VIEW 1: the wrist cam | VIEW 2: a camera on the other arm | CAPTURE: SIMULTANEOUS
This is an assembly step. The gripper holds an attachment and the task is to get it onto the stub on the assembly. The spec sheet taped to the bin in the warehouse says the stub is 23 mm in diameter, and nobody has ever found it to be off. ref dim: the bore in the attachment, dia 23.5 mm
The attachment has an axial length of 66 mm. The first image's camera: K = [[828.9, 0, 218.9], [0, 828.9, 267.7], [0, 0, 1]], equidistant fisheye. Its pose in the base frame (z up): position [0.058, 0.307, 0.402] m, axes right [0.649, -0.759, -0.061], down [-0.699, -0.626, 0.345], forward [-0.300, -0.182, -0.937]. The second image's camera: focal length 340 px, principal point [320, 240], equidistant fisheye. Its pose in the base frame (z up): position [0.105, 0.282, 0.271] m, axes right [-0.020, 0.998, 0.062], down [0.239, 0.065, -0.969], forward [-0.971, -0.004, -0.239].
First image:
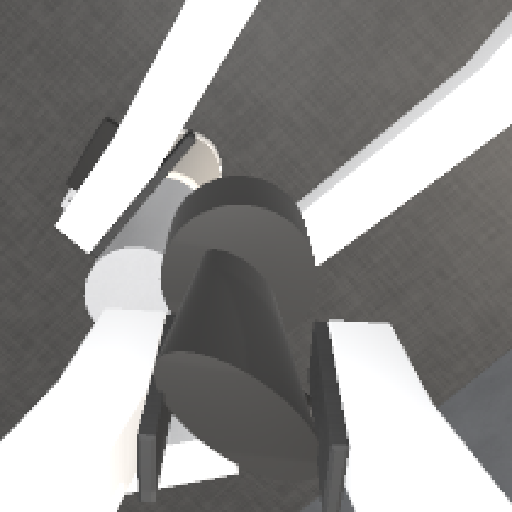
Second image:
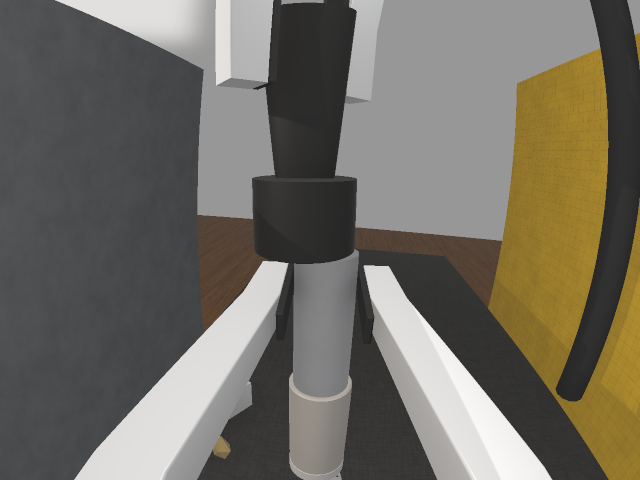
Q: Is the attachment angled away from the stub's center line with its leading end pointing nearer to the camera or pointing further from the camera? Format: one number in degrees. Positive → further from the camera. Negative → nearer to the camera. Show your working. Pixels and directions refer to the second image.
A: Leading end at [304, 248]
50 mm back along its center line: [306, 64]
If it were straight, that would be at [310, 65]
The difference has a component of 0.8 px nearer to the camera
At about 0.99 px/mm, that's 0.8 / 0.99 = 0.8 mm
Its tail end leans asin(0.8 / 50) = 1° that way, so its leading end points further from the camera
Answer: 1

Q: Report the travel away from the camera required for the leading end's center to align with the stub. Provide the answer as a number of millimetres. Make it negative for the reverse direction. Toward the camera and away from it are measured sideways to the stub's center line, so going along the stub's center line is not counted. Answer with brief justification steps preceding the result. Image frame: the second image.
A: The second image: leading end at [304, 248], stub at [326, 251]
The first image: leading end at [238, 242], stub at [136, 297]
Let g be the gap along the axis, d the offset away from the second image's camera, and s the offset to the right in the second image
s ≈ -7.0 mm
In the second image it looks 0.6 mm out along the axis: 0.96 g + 0.27 d + 0.01 s = 0.6
In the first image it looks -16.7 mm out along the axis: 0.42 g + 0.85 d - 0.31 s = -16.7
Solving: g = 8.1 mm, d = -26.2 mm
Answer: 26.2

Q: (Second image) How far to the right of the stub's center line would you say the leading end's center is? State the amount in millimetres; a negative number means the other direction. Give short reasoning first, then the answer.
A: Leading end at [304, 248], stub at [326, 251]
Gap along the axis ≈ 7.9 mm
Pushed straight on, it lands at [303, 275]
Its miss has a component of 22.0 px to the left
Scale that way ≈ 3.14 px/mm
Offset = 22.0 / 3.14 = 7.0 mm
Answer: -7.0

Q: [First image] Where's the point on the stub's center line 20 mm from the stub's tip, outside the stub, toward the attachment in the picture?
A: [123, 338]

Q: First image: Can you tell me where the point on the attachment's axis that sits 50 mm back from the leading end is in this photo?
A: [240, 361]

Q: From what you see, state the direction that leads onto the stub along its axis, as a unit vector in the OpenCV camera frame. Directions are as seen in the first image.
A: [0.04, -0.36, 0.93]

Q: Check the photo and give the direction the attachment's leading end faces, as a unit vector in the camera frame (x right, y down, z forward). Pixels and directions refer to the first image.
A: [0.02, -0.36, 0.93]

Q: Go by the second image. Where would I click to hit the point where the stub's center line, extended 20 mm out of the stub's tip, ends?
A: [329, 195]

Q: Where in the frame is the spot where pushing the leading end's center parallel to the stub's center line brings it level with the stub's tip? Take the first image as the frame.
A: [239, 230]
